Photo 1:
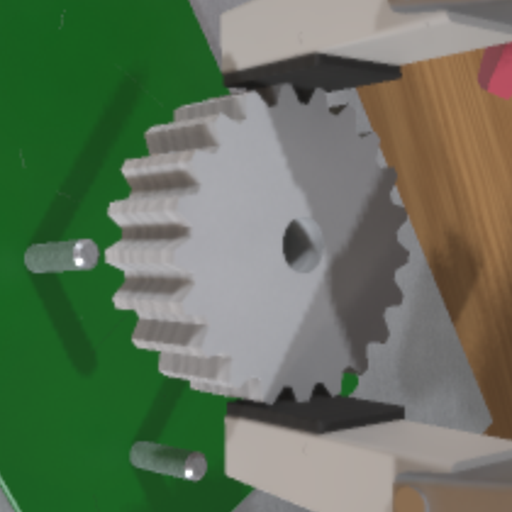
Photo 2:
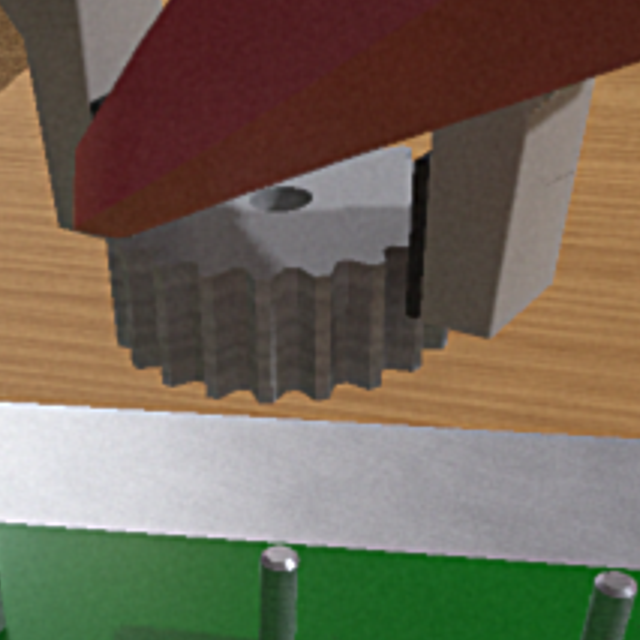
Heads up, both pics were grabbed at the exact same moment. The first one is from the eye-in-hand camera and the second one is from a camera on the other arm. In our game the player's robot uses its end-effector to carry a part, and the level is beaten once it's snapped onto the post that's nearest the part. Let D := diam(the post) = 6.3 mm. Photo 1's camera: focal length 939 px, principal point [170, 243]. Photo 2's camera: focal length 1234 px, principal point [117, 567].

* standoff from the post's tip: 44 mm

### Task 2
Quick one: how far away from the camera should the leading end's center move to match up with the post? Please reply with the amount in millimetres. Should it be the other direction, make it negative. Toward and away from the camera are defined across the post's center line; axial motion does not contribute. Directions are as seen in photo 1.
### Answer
0
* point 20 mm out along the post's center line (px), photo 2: [282, 454]

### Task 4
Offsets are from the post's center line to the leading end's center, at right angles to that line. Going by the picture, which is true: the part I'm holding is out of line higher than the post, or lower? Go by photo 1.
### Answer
lower

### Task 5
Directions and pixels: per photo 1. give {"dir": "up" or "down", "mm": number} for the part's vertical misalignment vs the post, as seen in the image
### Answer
{"dir": "down", "mm": 1}
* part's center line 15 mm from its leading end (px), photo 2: [281, 214]
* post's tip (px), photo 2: [279, 554]
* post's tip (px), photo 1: [89, 253]
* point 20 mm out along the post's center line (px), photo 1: [145, 248]
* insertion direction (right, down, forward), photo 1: [-0.59, 0.06, 0.81]
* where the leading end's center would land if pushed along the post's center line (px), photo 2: [275, 552]
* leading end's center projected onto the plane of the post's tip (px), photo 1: [89, 257]
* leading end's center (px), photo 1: [229, 245]
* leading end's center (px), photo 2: [282, 315]
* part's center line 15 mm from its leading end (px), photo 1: [293, 245]
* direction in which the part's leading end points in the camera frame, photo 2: [0.10, 0.78, 0.62]

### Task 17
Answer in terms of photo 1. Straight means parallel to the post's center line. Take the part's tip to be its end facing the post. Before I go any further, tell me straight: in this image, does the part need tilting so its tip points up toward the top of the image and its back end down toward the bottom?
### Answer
No

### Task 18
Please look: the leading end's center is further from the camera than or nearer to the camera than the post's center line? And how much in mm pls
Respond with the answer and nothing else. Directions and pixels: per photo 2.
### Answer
0 mm
